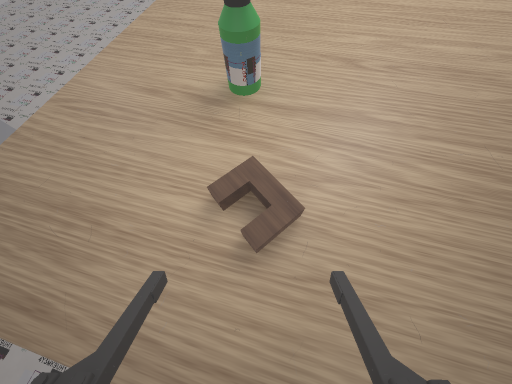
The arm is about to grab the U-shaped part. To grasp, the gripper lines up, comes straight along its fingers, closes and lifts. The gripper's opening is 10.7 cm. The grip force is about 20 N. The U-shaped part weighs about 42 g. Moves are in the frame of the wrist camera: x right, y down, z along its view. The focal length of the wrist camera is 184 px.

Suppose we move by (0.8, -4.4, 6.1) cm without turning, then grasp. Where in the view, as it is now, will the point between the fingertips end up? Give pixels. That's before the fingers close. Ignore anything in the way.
(258, 202)

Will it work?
Yes
